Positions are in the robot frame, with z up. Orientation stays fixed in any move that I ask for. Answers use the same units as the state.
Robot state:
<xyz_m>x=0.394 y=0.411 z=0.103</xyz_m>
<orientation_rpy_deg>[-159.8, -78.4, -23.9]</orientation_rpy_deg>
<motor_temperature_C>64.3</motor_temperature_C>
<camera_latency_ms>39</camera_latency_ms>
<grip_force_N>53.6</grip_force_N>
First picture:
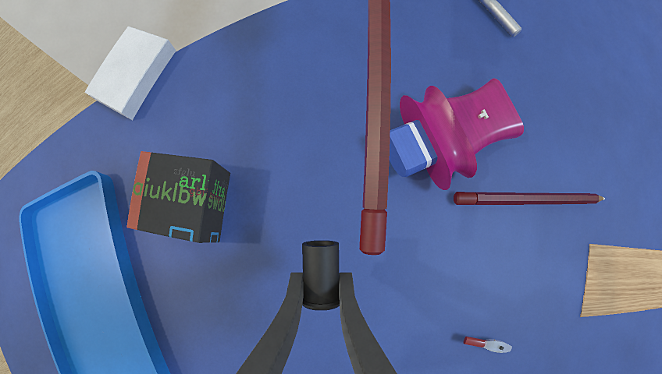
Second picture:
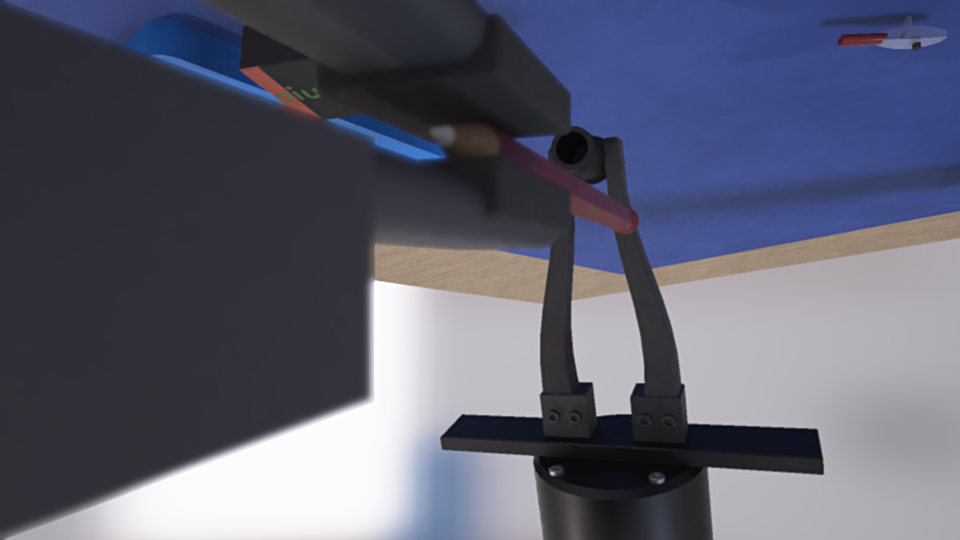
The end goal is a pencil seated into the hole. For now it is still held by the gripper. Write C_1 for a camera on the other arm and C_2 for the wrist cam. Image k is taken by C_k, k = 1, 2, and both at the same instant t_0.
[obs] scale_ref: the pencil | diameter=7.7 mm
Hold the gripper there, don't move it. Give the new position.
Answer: x=0.394 y=0.411 z=0.103
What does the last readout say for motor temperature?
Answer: 64.3 C
